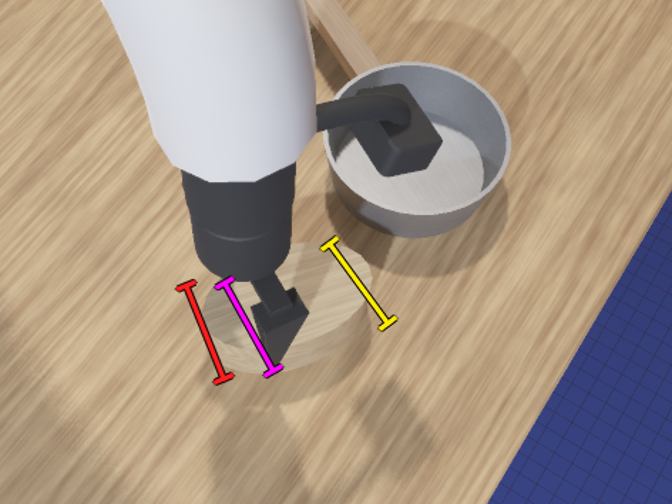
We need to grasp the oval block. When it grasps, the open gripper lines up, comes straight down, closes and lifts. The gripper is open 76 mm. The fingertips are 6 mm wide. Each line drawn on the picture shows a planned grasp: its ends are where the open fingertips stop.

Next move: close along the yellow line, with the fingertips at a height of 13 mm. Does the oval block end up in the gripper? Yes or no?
No
